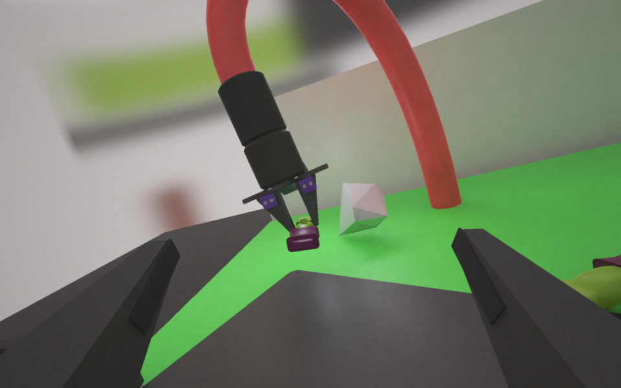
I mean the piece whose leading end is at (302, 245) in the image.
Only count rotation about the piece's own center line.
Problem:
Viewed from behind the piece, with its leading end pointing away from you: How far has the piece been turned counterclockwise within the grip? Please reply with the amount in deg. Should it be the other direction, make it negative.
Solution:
15
